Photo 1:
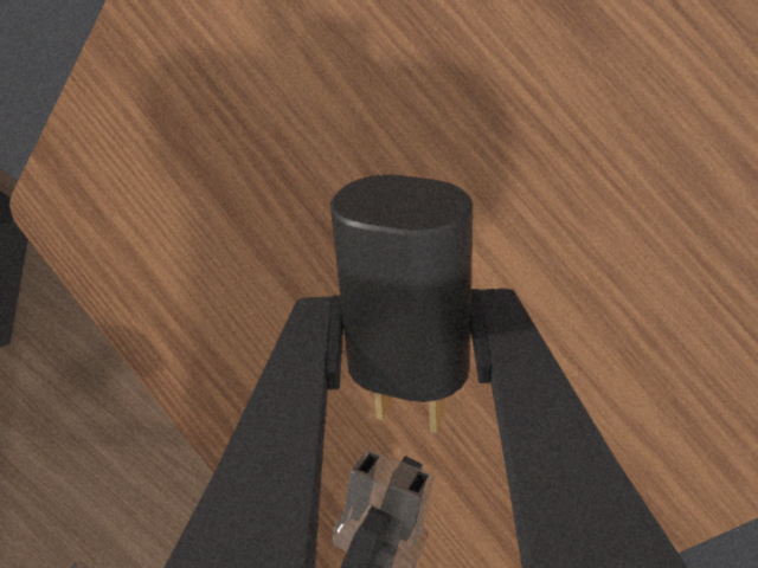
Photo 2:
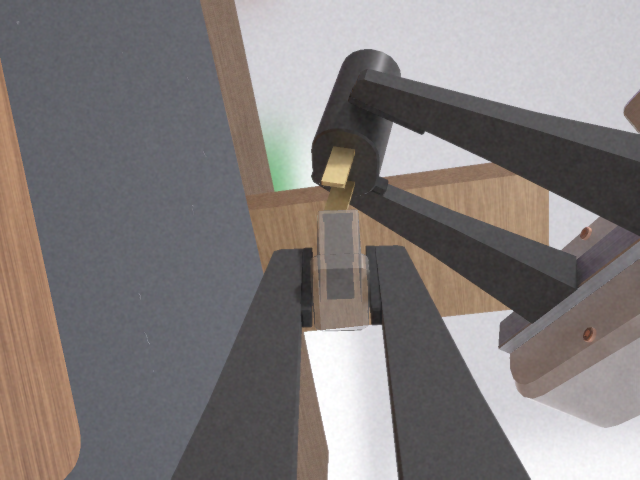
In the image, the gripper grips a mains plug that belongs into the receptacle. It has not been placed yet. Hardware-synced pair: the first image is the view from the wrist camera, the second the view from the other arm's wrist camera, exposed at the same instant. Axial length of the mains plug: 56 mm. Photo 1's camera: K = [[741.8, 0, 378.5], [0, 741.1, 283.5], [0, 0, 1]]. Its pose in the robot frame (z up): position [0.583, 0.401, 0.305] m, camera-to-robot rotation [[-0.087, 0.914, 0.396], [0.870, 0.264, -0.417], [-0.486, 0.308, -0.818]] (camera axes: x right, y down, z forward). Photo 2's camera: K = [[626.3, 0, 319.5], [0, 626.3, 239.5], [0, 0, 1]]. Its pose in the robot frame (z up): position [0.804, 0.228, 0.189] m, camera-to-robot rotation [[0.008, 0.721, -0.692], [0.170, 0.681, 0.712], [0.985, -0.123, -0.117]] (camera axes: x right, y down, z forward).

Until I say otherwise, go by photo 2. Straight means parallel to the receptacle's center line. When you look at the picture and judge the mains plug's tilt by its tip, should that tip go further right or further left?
The tip should go further right.

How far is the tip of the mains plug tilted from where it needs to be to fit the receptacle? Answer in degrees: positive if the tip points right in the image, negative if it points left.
-14°

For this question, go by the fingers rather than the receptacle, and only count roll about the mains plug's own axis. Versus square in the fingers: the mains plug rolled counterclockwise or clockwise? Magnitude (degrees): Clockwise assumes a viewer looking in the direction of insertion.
21° clockwise

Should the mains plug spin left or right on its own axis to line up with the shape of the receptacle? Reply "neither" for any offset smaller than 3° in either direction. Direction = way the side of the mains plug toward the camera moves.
neither

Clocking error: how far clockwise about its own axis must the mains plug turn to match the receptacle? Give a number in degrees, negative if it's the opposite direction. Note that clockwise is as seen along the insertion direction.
1

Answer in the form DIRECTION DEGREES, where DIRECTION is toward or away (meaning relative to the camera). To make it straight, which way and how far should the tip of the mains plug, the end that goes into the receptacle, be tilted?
toward 7

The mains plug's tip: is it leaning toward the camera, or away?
away

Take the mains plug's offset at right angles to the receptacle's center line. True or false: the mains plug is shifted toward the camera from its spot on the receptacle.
False
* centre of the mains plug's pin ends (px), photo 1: (410, 417)
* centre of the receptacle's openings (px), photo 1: (393, 472)
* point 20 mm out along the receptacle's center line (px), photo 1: (407, 401)
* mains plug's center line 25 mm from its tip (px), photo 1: (406, 331)
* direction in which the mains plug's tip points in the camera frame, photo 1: [0.06, 0.81, 0.58]
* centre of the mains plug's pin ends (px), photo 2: (333, 202)
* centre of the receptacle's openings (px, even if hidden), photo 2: (338, 236)
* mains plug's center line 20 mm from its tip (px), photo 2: (348, 154)
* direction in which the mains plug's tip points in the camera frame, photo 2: [-0.24, 0.74, -0.62]
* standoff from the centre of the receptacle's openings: 15.5 mm
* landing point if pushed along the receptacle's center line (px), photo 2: (334, 239)
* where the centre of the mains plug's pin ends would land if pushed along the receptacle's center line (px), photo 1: (399, 471)
